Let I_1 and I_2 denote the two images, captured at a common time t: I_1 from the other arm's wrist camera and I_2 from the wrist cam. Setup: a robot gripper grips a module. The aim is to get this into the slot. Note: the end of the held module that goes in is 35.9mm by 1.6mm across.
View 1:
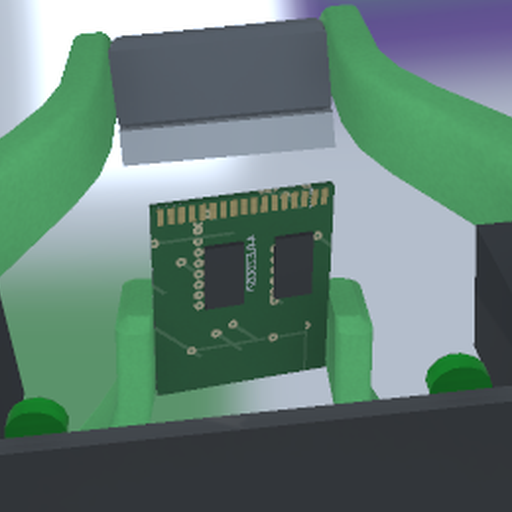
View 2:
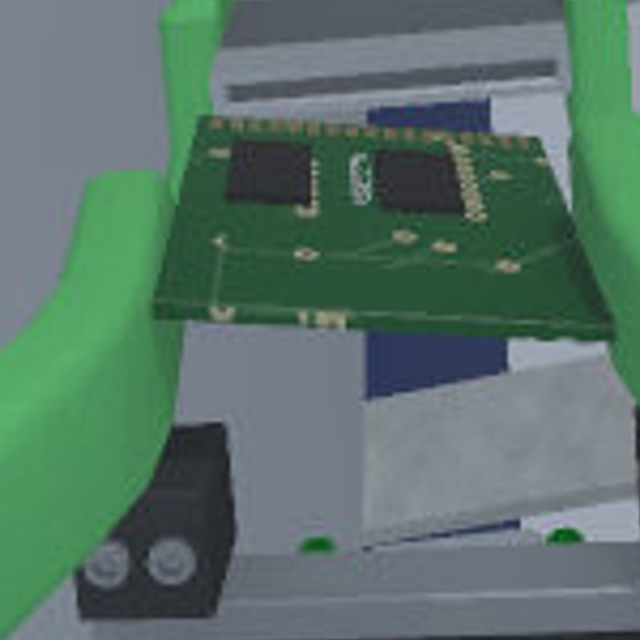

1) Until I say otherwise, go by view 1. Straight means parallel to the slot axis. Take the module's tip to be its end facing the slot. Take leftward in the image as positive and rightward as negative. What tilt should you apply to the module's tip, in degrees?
5°
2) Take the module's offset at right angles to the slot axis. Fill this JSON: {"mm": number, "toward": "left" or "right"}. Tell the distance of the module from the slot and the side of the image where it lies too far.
{"mm": 1.9, "toward": "right"}
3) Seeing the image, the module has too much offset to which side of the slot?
The right
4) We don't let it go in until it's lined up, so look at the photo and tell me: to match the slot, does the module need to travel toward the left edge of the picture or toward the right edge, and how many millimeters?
Toward the left edge, 1.9 mm
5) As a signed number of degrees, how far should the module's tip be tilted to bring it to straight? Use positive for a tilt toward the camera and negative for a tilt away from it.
-7°
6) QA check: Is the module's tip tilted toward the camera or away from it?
The tip is tilted 7° toward the camera.
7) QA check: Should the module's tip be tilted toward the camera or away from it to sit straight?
The tip should be tilted 7° away from the camera.
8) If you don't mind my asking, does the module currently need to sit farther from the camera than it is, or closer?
farther
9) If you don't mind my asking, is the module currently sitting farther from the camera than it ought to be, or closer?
closer
